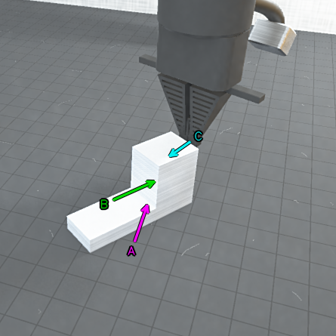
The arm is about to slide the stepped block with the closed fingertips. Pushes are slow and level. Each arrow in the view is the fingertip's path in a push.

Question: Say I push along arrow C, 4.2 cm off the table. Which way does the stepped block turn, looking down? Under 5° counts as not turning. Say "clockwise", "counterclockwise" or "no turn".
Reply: no turn
